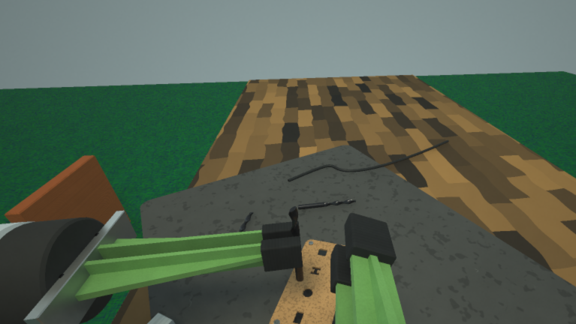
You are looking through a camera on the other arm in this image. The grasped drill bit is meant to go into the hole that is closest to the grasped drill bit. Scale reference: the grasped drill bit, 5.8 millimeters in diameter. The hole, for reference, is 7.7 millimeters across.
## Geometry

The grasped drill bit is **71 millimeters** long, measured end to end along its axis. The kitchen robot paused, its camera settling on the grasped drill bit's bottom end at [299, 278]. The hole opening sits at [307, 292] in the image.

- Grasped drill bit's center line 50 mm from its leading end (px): [295, 233]
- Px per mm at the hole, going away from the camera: 1.1
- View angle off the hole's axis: 35 deg
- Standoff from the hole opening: 17.5 mm
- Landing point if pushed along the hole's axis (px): [301, 293]
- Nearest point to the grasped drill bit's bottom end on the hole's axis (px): [306, 278]
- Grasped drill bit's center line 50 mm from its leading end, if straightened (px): [294, 229]
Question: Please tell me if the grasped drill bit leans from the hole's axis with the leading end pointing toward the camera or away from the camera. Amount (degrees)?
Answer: Away, 4 deg
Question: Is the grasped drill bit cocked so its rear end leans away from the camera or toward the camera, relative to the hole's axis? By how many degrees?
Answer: Toward, 4 deg
